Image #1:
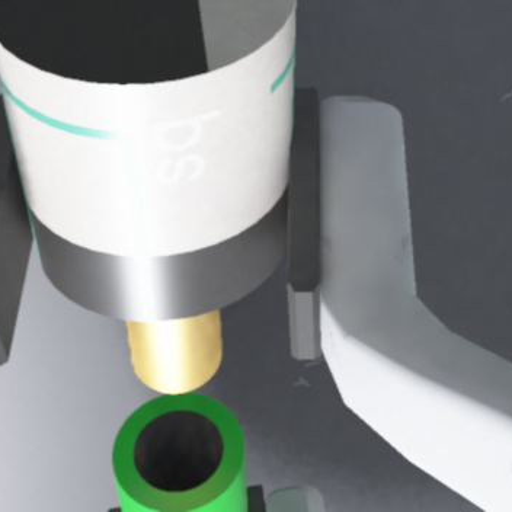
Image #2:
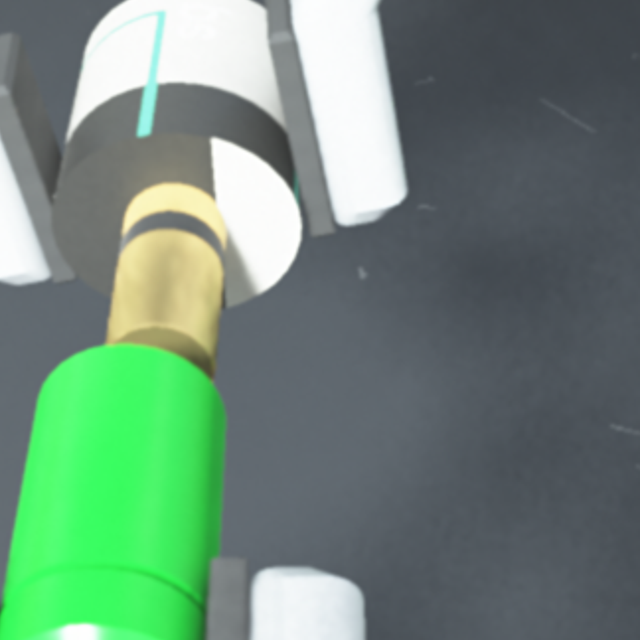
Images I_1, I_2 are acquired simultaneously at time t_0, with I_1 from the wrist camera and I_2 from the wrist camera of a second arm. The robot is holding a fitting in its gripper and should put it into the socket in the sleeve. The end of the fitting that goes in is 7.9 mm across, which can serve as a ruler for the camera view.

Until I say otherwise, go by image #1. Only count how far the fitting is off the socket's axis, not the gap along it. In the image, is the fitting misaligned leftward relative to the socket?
No

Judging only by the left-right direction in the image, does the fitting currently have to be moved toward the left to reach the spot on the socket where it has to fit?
Yes

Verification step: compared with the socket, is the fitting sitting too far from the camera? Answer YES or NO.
YES

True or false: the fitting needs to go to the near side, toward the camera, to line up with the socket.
True
